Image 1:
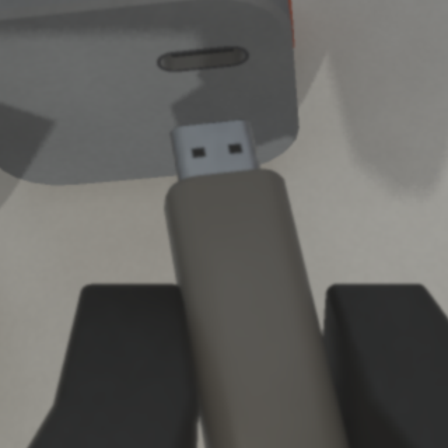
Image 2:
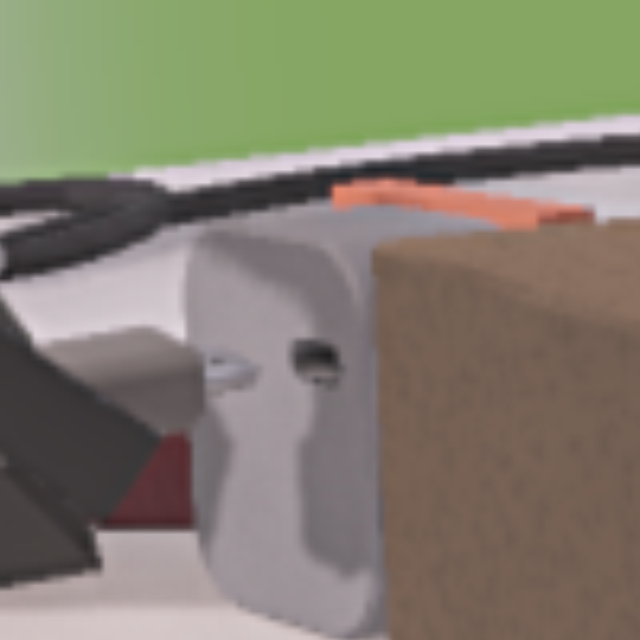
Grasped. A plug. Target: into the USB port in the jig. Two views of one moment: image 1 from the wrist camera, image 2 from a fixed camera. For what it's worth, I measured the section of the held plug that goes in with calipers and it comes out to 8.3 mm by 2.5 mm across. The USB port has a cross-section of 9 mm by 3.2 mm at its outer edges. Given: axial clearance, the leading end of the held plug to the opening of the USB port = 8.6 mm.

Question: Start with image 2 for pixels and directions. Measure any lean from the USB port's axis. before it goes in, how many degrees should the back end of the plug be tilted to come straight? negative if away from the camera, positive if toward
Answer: -6°
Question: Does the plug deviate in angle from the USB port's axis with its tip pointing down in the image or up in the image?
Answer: Up
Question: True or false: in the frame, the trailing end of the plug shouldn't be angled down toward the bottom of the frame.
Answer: True
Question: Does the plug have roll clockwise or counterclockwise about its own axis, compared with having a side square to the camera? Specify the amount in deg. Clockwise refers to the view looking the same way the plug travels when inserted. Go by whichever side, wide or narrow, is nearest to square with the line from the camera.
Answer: Can't tell exactly from this view: probably between 46° clockwise and 12° clockwise. I'd look again from closer, or from another side.
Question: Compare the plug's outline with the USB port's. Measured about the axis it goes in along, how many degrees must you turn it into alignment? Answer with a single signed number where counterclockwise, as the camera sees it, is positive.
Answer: +11 degrees
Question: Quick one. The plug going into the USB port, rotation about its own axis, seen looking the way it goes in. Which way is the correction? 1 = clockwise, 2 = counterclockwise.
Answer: 2
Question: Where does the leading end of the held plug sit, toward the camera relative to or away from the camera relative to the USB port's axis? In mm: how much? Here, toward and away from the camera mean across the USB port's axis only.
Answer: 0 mm
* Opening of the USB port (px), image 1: [202, 59]
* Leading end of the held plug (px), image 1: [209, 127]
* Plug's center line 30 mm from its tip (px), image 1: [273, 436]
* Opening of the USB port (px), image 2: [315, 361]
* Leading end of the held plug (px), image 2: [235, 364]
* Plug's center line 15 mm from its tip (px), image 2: [99, 388]
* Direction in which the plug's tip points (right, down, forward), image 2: [0.88, -0.17, 0.43]
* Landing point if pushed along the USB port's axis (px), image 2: [316, 354]
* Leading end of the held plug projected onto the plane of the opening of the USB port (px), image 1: [204, 55]
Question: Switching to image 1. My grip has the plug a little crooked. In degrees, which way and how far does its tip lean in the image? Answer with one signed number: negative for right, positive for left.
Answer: 7°
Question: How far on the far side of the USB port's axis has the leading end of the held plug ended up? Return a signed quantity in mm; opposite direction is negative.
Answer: -1
